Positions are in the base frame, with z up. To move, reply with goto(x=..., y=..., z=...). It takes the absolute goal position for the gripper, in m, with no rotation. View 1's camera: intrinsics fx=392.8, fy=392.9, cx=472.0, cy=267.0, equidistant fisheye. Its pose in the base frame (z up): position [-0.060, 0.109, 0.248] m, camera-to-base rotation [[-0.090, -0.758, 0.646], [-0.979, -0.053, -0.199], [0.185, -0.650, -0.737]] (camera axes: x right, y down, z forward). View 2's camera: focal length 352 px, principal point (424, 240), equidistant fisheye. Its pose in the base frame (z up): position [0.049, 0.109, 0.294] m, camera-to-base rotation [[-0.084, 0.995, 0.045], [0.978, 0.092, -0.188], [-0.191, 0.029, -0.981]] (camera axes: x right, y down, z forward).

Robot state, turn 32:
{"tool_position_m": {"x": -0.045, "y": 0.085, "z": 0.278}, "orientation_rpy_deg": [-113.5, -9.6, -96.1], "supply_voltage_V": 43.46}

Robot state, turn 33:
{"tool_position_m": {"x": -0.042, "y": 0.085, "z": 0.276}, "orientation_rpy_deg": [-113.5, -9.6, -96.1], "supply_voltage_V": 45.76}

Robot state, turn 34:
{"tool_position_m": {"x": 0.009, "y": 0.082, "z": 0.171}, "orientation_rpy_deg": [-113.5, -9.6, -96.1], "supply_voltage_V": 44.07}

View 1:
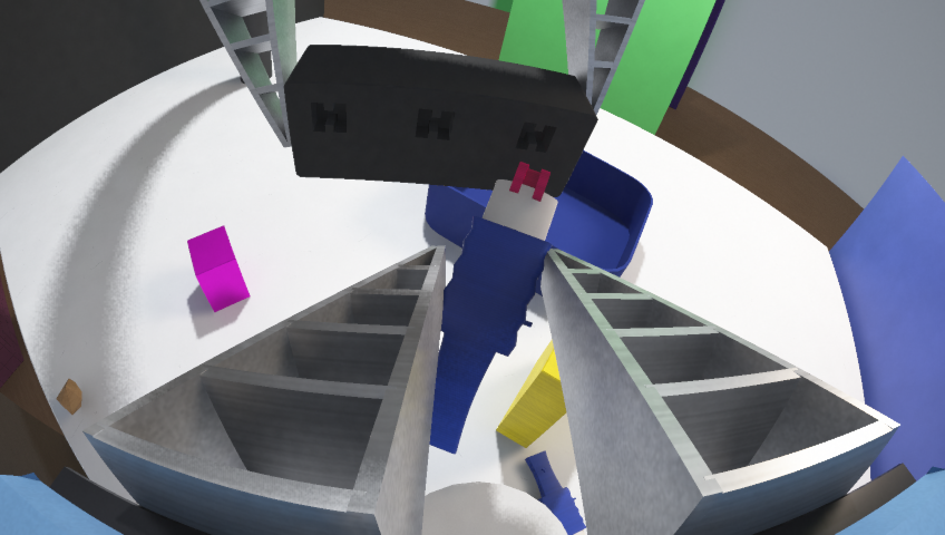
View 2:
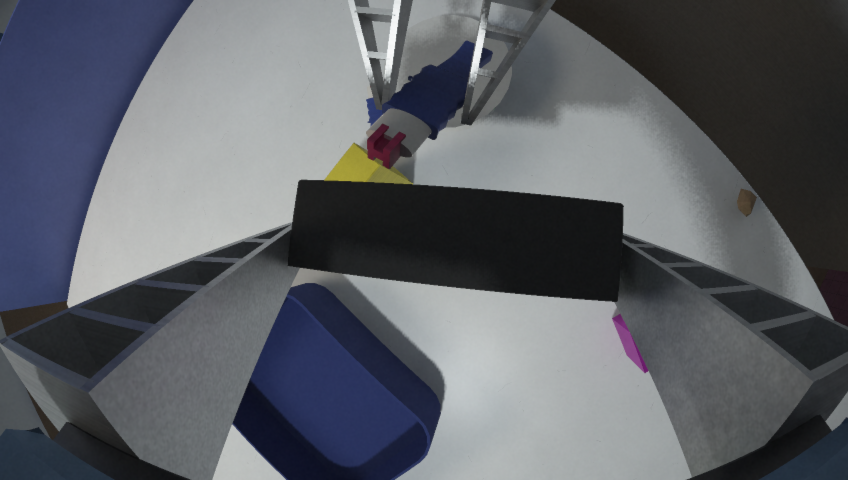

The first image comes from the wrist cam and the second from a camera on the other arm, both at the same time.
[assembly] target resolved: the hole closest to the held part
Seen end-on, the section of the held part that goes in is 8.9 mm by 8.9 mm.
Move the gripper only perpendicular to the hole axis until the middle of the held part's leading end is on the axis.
goto(x=0.009, y=0.080, z=0.175)
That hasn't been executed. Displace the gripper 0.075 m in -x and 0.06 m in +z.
goto(x=-0.066, y=0.082, z=0.231)
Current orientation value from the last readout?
[-113.5, -9.6, -96.1]
